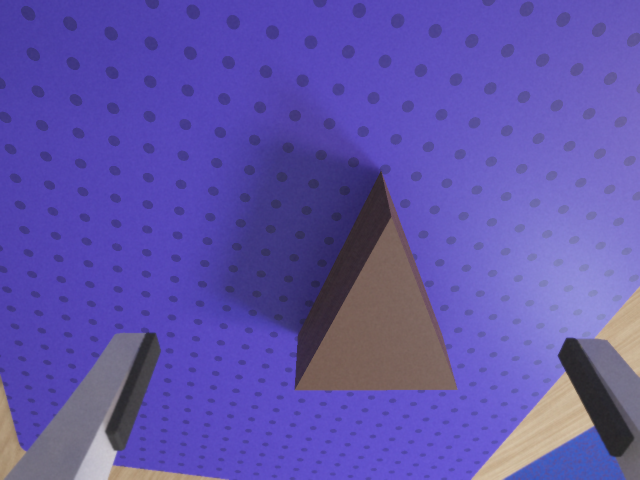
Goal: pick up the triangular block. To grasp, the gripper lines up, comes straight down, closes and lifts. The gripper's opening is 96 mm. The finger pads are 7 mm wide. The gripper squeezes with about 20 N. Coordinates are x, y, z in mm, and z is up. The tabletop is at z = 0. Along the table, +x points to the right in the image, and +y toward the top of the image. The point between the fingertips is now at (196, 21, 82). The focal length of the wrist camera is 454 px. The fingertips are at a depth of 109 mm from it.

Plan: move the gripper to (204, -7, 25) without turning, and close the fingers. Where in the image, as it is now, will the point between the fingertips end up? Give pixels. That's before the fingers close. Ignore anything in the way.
(368, 277)

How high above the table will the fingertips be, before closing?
25 mm

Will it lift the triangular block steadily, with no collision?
Yes

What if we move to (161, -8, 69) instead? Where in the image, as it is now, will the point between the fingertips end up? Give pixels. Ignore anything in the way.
(234, 375)

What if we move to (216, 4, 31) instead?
(404, 266)

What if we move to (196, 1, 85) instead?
(357, 407)

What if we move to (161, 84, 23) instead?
(224, 9)
